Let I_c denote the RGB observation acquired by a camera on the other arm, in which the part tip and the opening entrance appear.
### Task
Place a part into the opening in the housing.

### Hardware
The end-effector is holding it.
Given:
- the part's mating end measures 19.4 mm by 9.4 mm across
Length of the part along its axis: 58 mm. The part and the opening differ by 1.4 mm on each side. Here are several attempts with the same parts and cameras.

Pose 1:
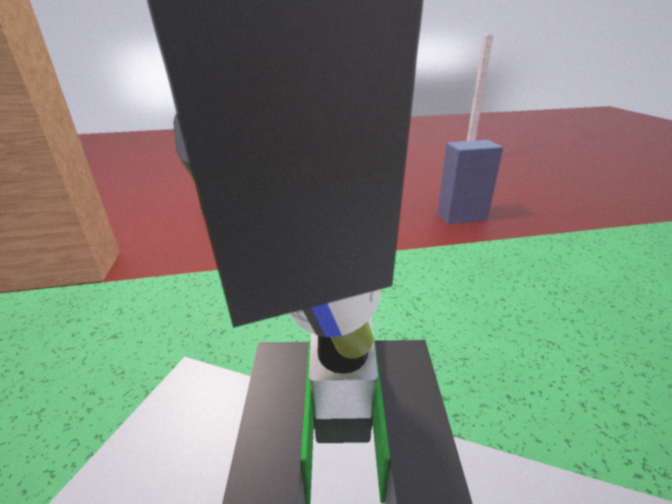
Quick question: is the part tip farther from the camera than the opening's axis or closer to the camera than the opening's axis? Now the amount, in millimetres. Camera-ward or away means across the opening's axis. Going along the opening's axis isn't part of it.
Farther, 1 mm
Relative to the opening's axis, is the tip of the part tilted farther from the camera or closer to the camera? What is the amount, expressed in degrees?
Farther, 7 degrees
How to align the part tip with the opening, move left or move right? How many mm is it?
Left, 1 mm
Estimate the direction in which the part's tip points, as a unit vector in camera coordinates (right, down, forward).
[0.25, 0.67, 0.70]

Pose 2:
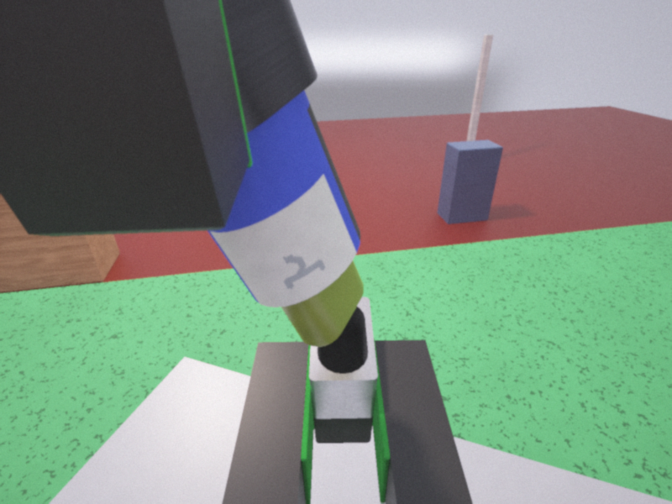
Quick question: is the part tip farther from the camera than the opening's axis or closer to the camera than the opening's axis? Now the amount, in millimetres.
Closer, 5 mm
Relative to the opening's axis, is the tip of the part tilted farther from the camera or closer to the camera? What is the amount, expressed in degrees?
Closer, 2 degrees
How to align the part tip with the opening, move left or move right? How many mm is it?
Right, 2 mm
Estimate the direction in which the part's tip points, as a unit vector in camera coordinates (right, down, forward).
[0.34, 0.75, 0.57]

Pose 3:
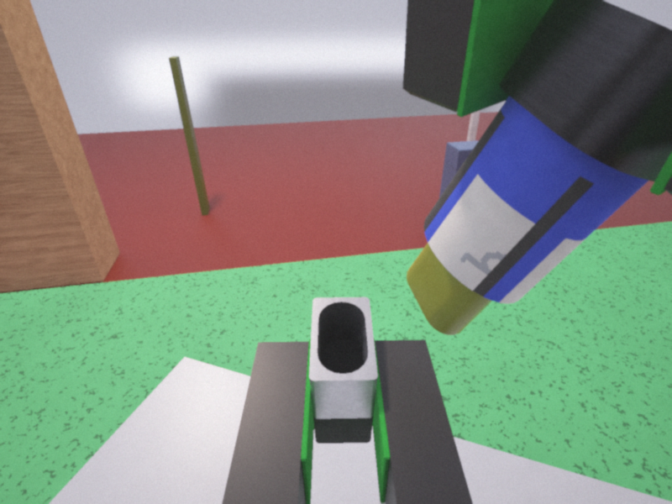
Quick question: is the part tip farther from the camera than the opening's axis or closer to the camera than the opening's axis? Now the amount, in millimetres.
Farther, 4 mm
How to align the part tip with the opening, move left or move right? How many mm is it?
Left, 20 mm
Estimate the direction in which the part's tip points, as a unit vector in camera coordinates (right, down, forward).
[-0.36, 0.69, 0.63]

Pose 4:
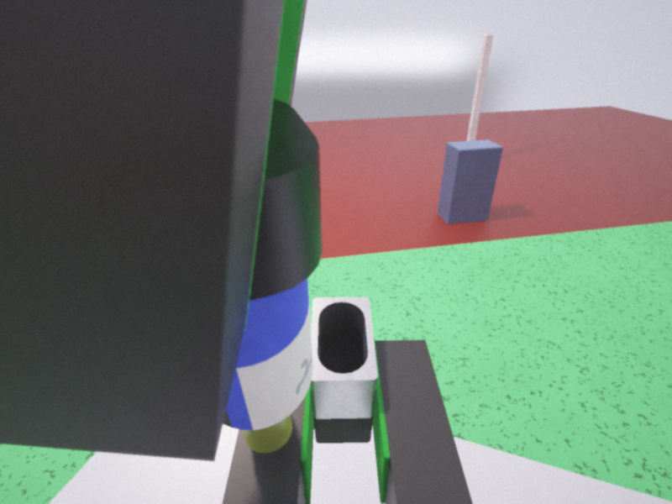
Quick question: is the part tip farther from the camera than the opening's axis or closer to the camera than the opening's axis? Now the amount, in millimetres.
Closer, 17 mm
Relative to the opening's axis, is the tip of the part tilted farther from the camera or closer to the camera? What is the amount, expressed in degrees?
Closer, 1 degree
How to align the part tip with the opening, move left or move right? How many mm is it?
Right, 19 mm
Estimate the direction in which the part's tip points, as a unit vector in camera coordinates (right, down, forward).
[0.00, 0.78, 0.62]

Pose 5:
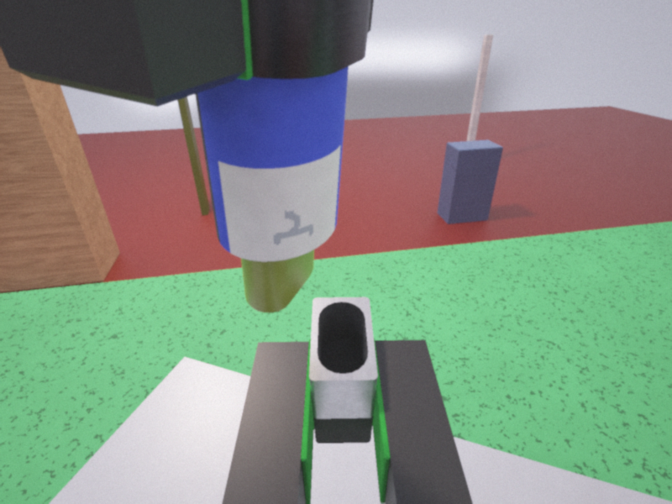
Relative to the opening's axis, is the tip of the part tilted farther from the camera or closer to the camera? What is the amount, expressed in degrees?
Closer, 1 degree
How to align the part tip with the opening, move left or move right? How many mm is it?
Right, 13 mm
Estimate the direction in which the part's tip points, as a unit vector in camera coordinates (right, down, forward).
[-0.06, 0.79, 0.61]

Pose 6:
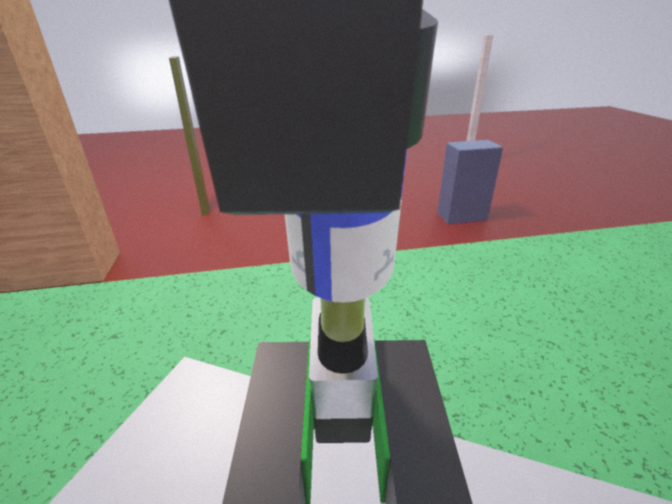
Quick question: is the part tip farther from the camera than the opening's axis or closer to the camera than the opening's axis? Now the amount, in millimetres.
0 mm
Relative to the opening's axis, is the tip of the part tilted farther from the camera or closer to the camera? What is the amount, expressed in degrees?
0 degrees
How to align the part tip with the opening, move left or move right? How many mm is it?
0 mm
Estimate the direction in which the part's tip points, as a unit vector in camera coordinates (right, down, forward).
[0.01, 0.78, 0.63]

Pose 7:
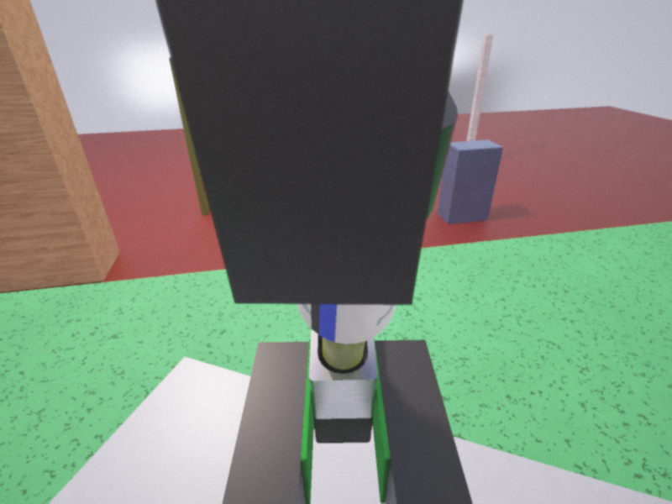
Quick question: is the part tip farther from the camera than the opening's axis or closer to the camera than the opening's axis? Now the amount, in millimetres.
Closer, 1 mm
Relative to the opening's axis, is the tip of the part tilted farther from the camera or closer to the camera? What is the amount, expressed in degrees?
Farther, 5 degrees
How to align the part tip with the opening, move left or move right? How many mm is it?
0 mm
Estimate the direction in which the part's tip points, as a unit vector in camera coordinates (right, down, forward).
[-0.03, 0.72, 0.69]
